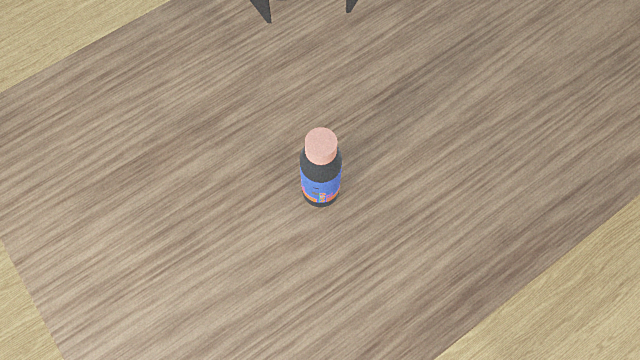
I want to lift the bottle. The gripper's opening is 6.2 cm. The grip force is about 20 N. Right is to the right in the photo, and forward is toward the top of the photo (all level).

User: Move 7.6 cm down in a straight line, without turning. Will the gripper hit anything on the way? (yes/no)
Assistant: no
